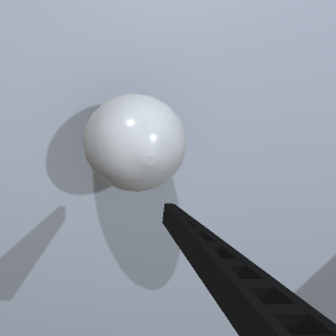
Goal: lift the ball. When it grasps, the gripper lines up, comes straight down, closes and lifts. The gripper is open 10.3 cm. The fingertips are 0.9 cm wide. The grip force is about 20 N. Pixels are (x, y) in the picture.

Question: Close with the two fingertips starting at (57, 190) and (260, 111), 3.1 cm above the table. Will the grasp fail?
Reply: No.
